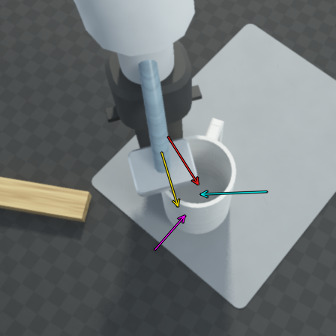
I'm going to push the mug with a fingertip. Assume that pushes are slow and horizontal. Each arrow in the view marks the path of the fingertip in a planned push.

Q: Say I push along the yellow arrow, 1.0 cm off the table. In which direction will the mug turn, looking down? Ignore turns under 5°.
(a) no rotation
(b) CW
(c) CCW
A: c

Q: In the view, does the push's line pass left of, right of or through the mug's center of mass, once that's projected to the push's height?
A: Left of it

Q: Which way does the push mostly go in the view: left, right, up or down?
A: down

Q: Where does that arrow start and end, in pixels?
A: From [161, 152] to [177, 206]
